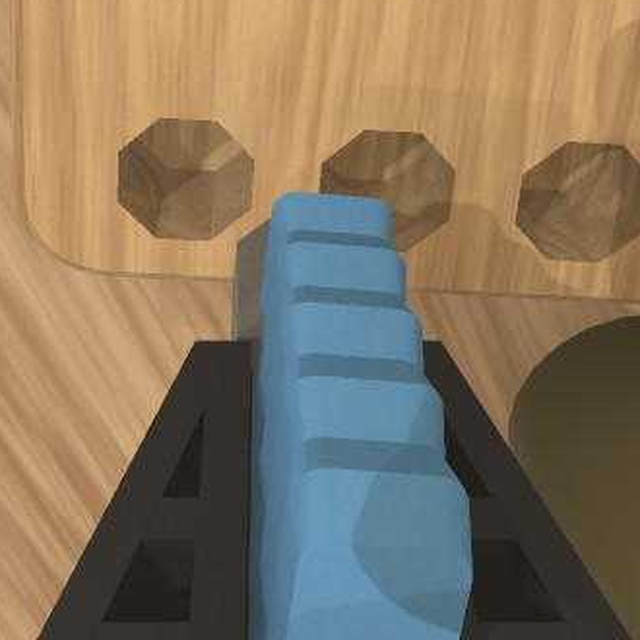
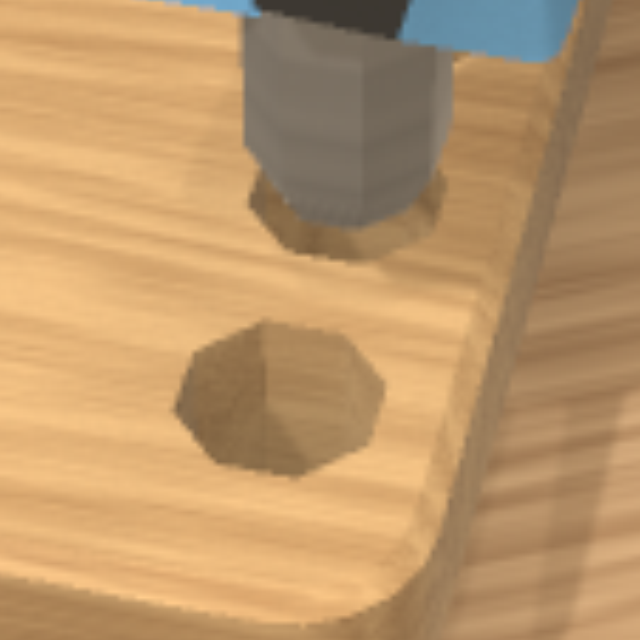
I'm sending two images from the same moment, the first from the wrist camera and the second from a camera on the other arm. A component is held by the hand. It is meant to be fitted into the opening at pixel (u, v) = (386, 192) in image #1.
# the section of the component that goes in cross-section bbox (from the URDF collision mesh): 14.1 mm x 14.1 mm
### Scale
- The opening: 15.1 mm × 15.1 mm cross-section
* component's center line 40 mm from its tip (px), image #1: (330, 532)
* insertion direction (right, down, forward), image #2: [0.03, 0.57, 0.82]
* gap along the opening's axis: 10.6 mm
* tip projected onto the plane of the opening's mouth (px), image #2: (346, 282)
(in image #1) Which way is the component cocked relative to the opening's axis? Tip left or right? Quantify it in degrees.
left, 1°
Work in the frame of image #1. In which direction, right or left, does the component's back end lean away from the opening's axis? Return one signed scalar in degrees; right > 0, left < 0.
1
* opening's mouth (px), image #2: (348, 192)
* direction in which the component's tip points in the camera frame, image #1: [-0.03, -0.34, 0.94]
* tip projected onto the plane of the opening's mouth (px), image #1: (298, 203)
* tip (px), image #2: (348, 180)
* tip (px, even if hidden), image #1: (301, 251)
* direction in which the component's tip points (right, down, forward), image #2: [0.04, 0.59, 0.81]
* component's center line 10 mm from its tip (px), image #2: (348, 73)
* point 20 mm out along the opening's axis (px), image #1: (407, 288)
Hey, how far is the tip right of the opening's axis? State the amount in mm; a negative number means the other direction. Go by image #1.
-10.0
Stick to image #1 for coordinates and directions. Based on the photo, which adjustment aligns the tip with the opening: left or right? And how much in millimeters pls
right, 10.0 mm
